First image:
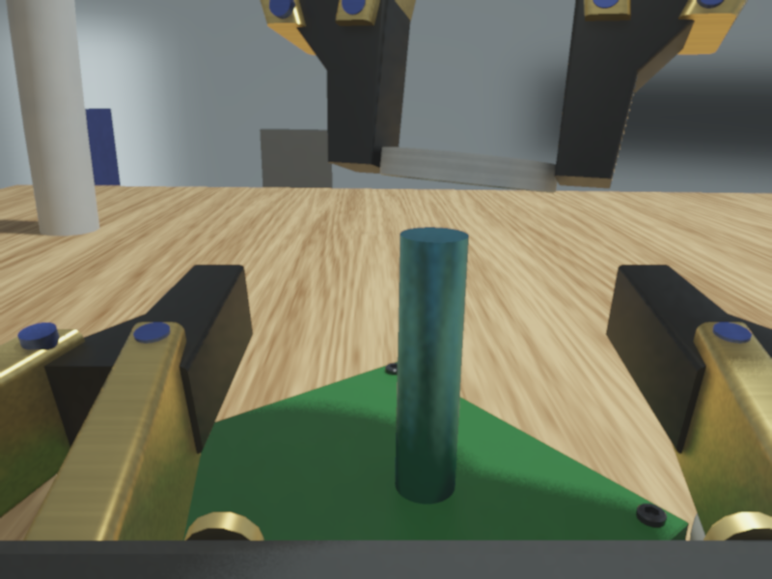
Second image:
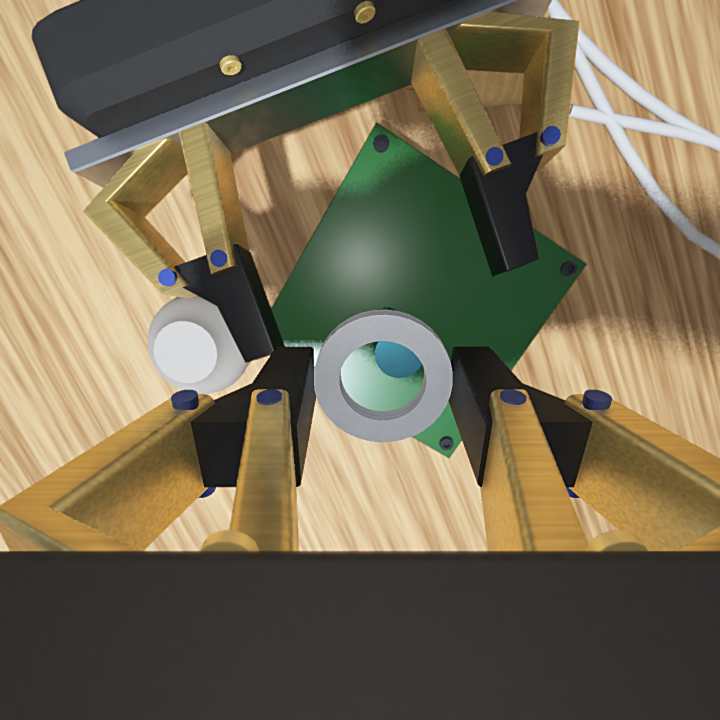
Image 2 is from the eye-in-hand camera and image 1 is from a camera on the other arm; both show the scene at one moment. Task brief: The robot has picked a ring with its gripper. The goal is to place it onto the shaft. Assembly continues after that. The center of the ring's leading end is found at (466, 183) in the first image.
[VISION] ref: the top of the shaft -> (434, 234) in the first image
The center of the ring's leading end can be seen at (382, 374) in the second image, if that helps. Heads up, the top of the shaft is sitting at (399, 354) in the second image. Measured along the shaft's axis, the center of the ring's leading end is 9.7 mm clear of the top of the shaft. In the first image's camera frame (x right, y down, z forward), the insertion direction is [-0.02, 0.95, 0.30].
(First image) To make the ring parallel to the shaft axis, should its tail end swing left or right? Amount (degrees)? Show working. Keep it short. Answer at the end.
Leading end at (466, 183)
10 mm back along its center line: (473, 130)
If it were straight, that would be at (469, 129)
The difference has a component of 3.9 px right
At about 5.39 px/mm, that's 3.9 / 5.39 = 0.7 mm
Its tail end leans asin(0.7 / 10) = 4° that way, so its leading end points left
Answer: 4 deg left
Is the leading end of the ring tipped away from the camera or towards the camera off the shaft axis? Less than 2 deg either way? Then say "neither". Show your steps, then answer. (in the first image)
If it were straight, the ring would be seen about 82° from end-on
It's seen about 90° from end-on
Its tail end leans 90 - 82 = 8° away from the camera, so its leading end points towards the camera
Answer: Towards
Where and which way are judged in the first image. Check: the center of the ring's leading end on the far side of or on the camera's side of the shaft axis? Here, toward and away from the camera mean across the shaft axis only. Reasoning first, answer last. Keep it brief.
The first image: leading end at (466, 183), shaft at (434, 234)
The second image: leading end at (382, 374), shaft at (399, 354)
Let g be the gap along the axis, d the offset away from the first image's camera, and s the offset to the right in the first image
s ≈ 5.7 mm
In the first image it looks 9.8 mm out along the axis: 0.97 g + 0.22 d - 0.01 s = 9.8
In the second image it looks 2.9 mm out along the axis: 0.23 g + 0.96 d - 0.16 s = 2.9
Solving: g = 9.8 mm, d = 1.6 mm
Answer: Far side
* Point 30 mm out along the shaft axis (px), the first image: (440, 69)
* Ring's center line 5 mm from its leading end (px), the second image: (382, 382)
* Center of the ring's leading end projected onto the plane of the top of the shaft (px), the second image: (380, 365)
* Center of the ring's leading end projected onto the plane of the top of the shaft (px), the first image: (463, 233)
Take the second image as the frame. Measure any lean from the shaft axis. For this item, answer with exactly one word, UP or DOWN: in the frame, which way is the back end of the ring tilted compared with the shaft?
DOWN
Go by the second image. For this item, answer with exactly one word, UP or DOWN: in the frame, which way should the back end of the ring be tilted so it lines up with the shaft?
UP
